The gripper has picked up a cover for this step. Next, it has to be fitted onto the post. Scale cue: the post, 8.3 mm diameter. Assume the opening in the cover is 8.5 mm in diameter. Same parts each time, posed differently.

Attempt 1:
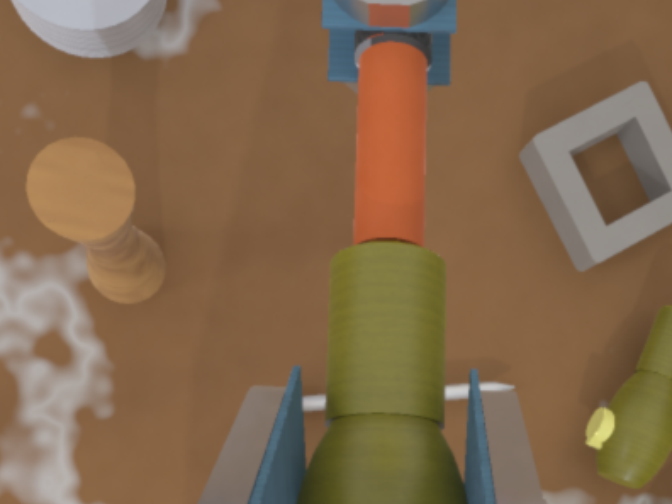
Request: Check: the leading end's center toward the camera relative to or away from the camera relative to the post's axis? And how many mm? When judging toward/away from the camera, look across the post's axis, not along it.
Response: 0.0 mm
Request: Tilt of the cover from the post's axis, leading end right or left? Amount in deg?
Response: 0 degrees
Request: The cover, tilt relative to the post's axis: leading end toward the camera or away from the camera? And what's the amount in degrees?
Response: 0 degrees
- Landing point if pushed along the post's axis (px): (388, 252)
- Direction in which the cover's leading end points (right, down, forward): [0.02, -0.99, 0.16]
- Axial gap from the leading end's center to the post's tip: 1.5 mm

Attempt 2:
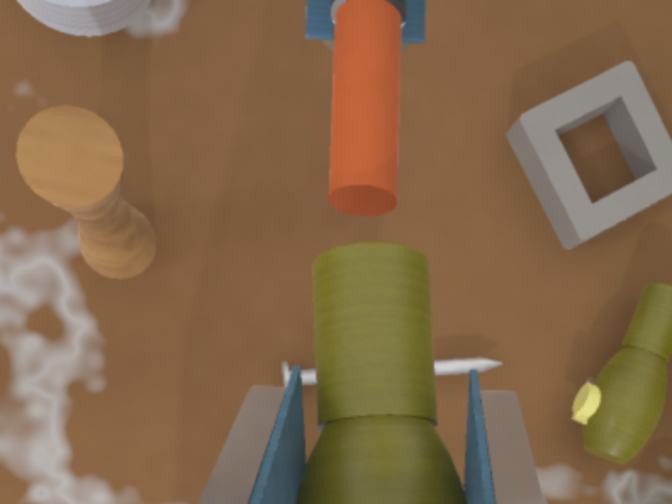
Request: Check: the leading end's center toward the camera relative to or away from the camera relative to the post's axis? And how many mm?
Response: Toward, 2.4 mm
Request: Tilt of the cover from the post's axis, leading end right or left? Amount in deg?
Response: Left, 4 degrees
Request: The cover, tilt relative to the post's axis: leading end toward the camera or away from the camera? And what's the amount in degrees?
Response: Toward, 1 degree
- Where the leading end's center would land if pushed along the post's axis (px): (372, 192)
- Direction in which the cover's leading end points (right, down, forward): [-0.05, -0.99, 0.14]
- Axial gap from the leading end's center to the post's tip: 8.9 mm

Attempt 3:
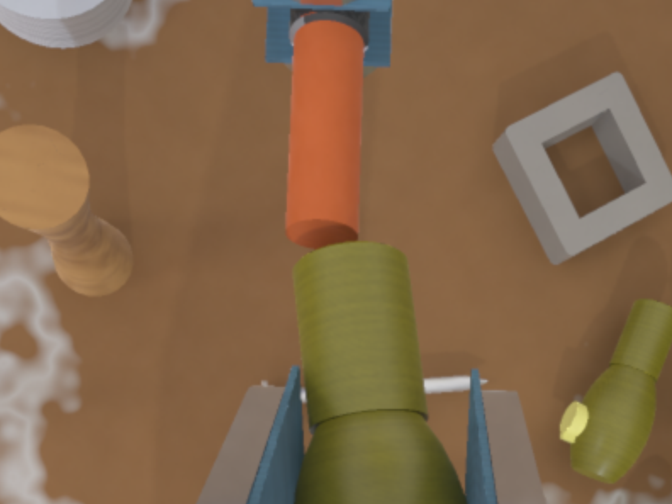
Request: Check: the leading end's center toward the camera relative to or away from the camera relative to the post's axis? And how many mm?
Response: Away, 2.3 mm
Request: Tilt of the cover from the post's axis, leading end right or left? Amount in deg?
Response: Left, 8 degrees
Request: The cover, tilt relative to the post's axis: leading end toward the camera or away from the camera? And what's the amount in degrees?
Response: Away, 2 degrees
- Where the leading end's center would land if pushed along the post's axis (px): (351, 245)
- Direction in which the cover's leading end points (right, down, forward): [-0.13, -0.98, 0.18]
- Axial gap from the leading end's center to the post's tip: 2.6 mm

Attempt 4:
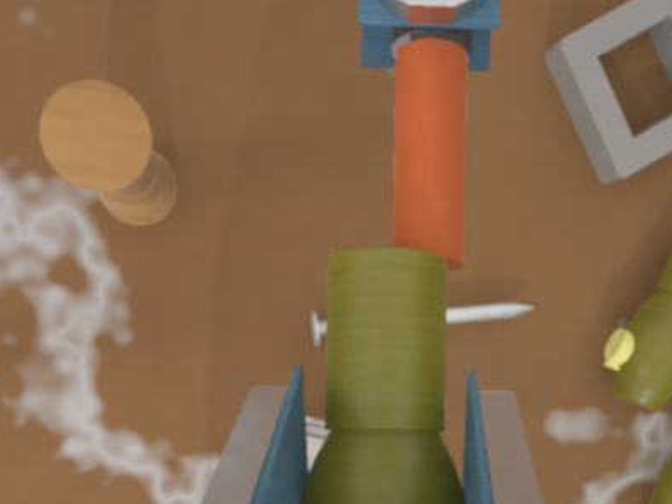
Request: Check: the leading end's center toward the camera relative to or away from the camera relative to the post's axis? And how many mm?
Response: Toward, 2.6 mm
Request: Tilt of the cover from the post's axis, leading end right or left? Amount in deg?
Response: 0 degrees
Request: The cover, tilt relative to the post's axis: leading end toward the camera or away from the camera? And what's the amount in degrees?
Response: 0 degrees
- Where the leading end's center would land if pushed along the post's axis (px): (387, 258)
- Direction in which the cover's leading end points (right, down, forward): [0.02, -1.00, -0.01]
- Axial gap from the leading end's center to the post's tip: 0.1 mm

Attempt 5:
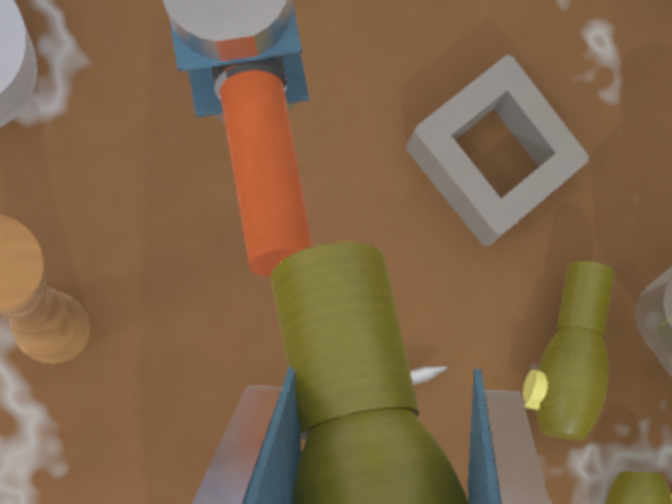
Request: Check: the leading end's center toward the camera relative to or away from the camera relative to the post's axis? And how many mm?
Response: Toward, 8.3 mm
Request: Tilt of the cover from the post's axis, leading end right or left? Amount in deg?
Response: Left, 1 degree
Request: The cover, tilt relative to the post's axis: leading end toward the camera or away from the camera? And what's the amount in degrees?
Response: 0 degrees
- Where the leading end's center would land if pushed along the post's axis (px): (320, 227)
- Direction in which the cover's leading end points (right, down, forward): [-0.21, -0.96, 0.16]
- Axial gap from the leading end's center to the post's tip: 5.1 mm

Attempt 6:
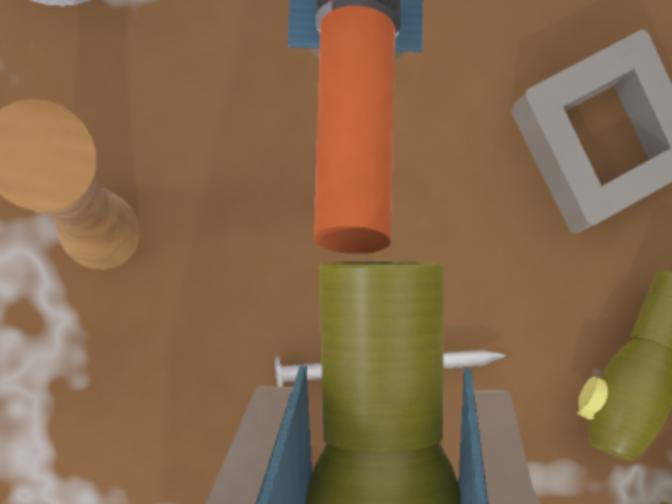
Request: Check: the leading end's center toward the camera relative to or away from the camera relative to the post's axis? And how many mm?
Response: Toward, 0.4 mm
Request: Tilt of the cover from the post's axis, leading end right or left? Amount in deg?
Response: Left, 2 degrees
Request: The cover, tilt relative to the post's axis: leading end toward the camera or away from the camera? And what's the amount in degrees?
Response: Toward, 21 degrees
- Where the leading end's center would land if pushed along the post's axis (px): (382, 240)
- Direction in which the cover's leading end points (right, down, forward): [0.00, -0.97, -0.26]
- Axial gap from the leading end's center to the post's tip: 2.5 mm

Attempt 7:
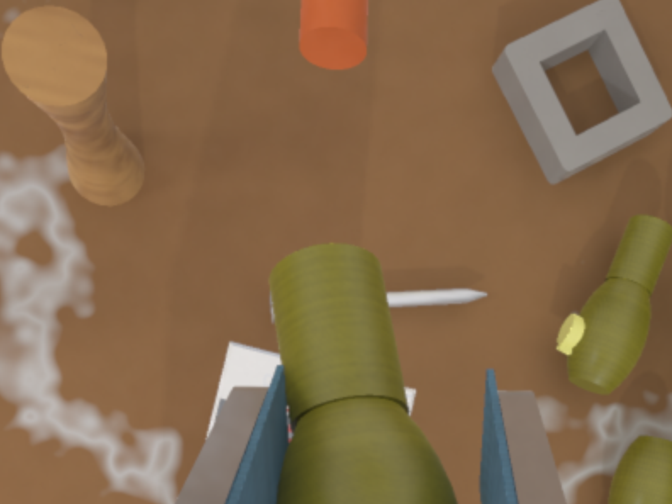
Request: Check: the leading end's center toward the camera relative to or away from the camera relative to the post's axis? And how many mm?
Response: Away, 1.9 mm
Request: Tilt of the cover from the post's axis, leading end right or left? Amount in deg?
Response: Left, 10 degrees
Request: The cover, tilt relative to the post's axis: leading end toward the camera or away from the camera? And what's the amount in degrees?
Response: Away, 11 degrees
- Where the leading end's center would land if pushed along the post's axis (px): (333, 58)
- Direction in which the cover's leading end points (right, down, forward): [-0.18, -0.93, 0.32]
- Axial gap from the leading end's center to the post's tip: 28.5 mm

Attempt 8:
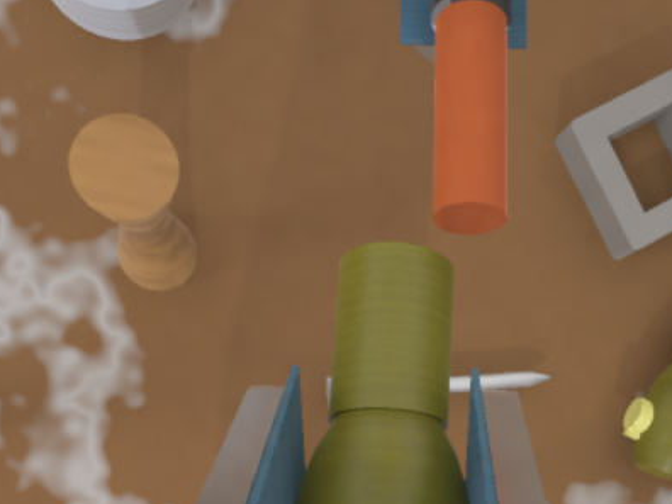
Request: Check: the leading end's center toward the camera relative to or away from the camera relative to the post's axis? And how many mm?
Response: Away, 5.8 mm
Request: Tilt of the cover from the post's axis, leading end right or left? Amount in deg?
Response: Right, 2 degrees
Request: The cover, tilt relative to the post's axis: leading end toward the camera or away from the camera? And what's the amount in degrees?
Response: Away, 3 degrees
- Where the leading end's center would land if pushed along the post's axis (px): (397, 240)
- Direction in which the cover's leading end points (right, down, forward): [0.05, -0.97, 0.22]
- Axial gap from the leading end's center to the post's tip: 3.4 mm
